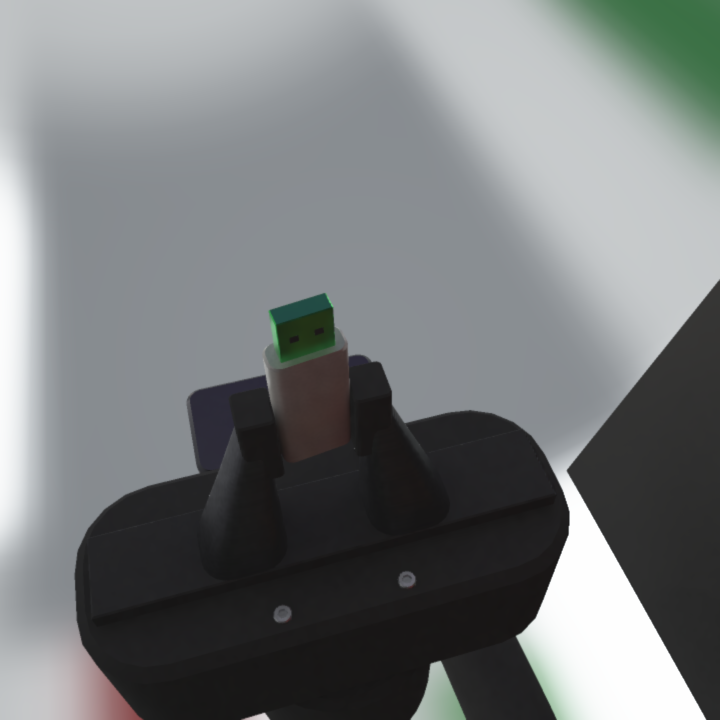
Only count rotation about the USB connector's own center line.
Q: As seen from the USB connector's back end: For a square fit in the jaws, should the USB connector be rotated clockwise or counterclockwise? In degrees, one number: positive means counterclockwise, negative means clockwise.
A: 7

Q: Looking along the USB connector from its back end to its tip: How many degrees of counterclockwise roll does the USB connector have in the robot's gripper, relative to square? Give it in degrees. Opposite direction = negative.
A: -7

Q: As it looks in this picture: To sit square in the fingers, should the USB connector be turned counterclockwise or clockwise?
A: clockwise
